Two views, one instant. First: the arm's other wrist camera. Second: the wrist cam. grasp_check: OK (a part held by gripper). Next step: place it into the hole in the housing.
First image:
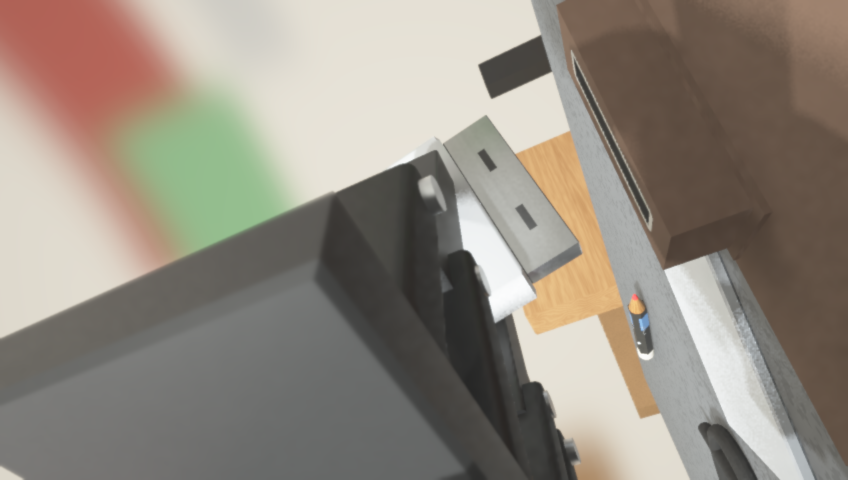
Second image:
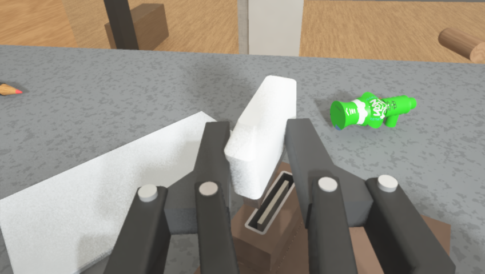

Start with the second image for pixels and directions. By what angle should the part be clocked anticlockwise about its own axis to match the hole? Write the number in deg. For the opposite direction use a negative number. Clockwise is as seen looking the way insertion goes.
-4
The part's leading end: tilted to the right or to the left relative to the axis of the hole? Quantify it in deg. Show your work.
Leading end at (268, 171)
30 mm back along its center line: (263, 116)
If it were straight, that would be at (271, 105)
The difference has a component of 6.9 px to the left
At about 3.06 px/mm, that's 6.9 / 3.06 = 2.3 mm
Its back end leans asin(2.3 / 30) = 4° that way, so its leading end points to the right
Final answer: 4 degrees right
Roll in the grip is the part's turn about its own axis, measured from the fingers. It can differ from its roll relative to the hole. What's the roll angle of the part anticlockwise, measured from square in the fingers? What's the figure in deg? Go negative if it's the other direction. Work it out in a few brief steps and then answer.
Across its leading end, its midline runs from (261, 169) to (276, 173)
Square in the fingers, that would run from (261, 172) to (276, 170)
So it's rolled about 28° clockwise
Final answer: -28
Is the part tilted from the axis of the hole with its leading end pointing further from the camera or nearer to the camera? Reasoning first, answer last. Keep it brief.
Leading end at (268, 171)
30 mm back along its center line: (263, 116)
If it were straight, that would be at (271, 105)
The difference has a component of 9.5 px nearer to the camera
At about 1.6 px/mm, that's 9.5 / 1.6 = 5.9 mm
Its back end leans asin(5.9 / 30) = 11° that way, so its leading end points further from the camera
Final answer: further
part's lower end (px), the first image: (532, 179)
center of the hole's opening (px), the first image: (609, 137)
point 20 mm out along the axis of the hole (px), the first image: (505, 180)
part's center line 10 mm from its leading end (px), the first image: (487, 208)
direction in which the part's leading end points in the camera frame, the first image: [0.83, -0.54, -0.13]
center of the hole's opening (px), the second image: (274, 199)
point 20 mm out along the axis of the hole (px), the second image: (276, 163)
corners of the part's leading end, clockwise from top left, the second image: (277, 139), (290, 143), (259, 209), (243, 204)
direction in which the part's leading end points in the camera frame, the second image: [0.12, 0.67, 0.73]
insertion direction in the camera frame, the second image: [0.02, 0.81, 0.59]
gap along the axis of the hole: 15.4 mm
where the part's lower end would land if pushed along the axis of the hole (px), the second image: (267, 198)
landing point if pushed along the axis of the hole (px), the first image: (611, 147)
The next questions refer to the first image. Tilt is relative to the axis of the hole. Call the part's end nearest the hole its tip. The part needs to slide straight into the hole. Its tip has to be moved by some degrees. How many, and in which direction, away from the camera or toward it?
6 degrees, toward the camera.
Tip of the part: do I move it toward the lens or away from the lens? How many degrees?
Toward the lens, 6°
